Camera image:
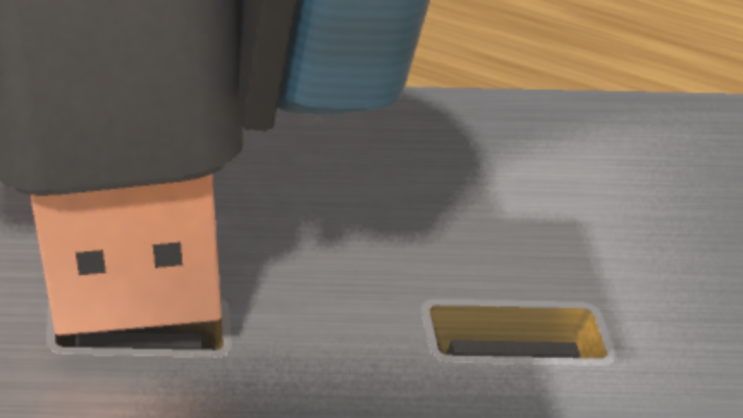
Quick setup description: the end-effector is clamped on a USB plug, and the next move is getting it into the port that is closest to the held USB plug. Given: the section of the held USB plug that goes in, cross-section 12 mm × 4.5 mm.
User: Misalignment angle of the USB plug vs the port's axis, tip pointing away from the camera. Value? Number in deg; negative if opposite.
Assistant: -15
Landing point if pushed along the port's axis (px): (135, 342)

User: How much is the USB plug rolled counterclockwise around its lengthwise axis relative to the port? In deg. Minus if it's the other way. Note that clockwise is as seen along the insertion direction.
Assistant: 0
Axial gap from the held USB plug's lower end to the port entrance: 3.2 mm
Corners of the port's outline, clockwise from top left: (56, 297), (220, 300), (223, 351), (54, 347)
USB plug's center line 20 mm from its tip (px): (104, 35)
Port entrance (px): (138, 323)
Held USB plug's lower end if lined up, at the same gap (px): (141, 293)

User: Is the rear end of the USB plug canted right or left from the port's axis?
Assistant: Left

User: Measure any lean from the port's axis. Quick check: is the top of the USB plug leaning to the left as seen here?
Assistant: Yes.
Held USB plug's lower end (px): (137, 313)

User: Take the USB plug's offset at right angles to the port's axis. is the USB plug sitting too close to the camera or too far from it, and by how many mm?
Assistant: too close to the camera, 2.0 mm
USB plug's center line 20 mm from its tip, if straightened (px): (155, 73)
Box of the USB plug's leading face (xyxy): [54, 289, 221, 337]
